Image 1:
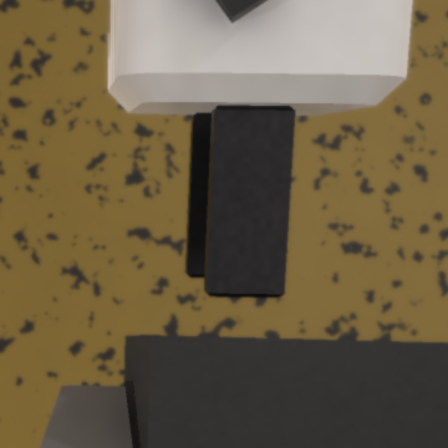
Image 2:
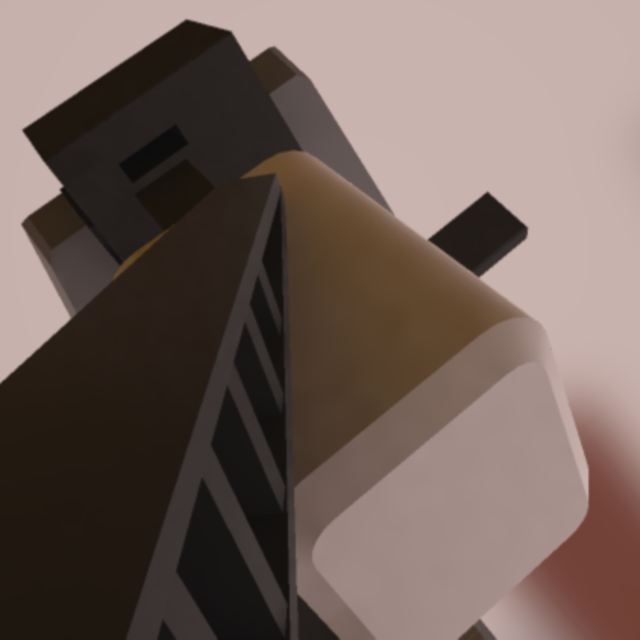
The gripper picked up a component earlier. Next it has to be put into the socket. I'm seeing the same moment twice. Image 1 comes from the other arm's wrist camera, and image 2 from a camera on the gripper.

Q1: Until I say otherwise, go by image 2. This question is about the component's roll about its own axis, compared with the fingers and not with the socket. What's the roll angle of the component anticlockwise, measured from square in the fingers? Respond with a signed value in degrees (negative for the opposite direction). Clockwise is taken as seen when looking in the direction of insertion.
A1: 10

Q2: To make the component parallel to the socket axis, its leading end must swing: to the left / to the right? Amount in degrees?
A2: 5° right

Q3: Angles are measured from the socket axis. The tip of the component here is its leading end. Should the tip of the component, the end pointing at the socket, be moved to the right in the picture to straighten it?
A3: Yes

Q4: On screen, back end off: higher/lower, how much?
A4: Lower, 9°

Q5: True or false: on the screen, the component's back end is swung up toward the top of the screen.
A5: False

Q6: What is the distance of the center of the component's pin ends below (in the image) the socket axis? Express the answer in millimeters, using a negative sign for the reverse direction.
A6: 1

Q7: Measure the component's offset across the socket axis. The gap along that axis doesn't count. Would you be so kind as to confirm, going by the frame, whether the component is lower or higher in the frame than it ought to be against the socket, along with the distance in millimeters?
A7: Lower, 1 mm

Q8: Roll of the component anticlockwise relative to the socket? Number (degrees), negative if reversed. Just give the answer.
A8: -1

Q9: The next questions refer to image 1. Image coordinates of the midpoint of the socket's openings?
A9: (244, 337)

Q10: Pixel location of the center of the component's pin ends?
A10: (230, 286)

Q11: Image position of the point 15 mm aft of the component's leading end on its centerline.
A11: (239, 112)

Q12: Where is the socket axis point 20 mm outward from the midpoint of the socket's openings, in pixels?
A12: (250, 112)

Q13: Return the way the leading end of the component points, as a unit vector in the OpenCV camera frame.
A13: [-0.01, 0.98, 0.18]

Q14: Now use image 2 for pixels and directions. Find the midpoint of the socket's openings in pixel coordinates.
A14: (186, 198)

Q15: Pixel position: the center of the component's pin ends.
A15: (191, 223)

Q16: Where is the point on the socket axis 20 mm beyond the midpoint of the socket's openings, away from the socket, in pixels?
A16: (251, 256)

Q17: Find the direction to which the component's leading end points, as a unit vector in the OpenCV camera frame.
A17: [-0.52, -0.43, 0.74]

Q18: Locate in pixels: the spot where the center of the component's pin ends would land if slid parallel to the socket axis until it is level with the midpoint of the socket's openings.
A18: (179, 212)

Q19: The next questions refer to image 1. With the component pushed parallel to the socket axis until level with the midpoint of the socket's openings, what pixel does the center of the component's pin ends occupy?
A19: (229, 337)
